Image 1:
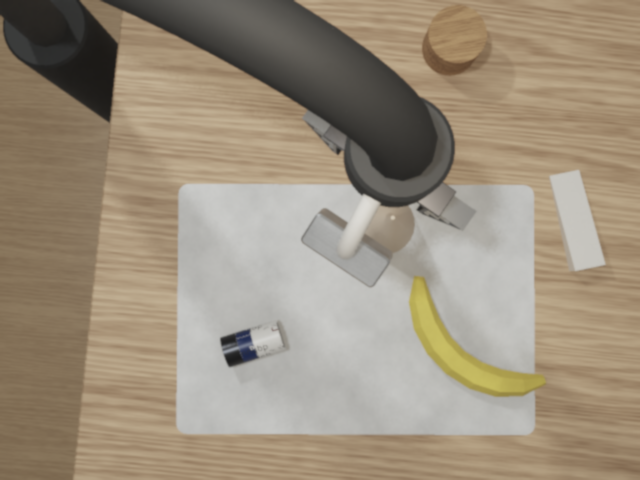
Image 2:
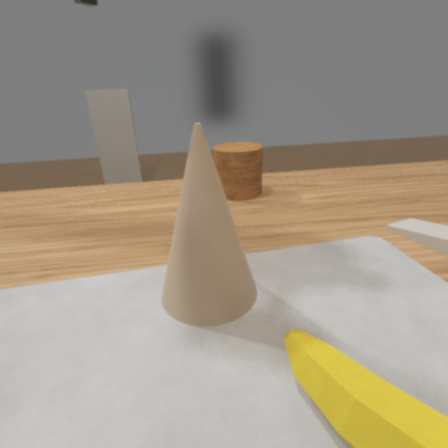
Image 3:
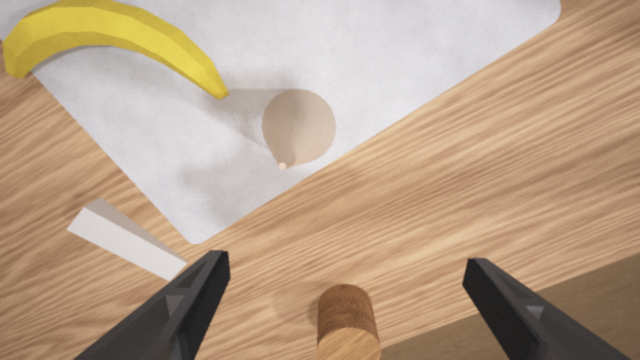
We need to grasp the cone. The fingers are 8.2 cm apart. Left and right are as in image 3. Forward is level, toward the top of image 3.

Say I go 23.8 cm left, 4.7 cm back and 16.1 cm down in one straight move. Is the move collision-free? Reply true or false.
true
